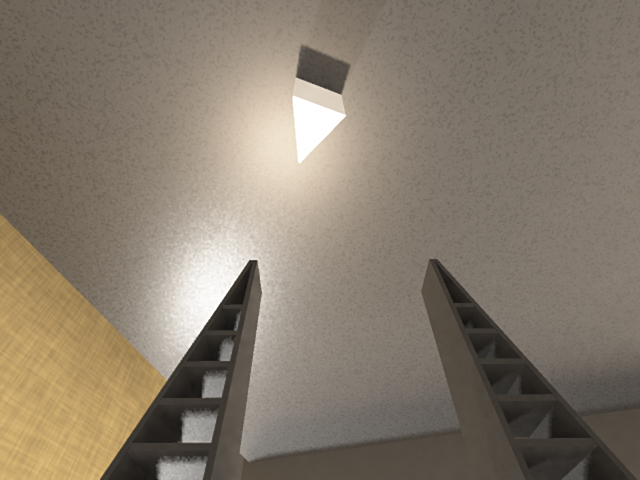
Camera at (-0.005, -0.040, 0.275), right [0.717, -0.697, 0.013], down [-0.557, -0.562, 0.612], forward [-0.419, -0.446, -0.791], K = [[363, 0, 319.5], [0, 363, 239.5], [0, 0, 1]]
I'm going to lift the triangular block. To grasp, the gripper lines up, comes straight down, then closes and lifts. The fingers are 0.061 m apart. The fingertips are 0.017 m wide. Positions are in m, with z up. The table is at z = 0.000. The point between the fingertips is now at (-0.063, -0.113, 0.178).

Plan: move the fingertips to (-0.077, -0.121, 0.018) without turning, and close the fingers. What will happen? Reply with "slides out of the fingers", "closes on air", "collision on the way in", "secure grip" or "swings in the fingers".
secure grip
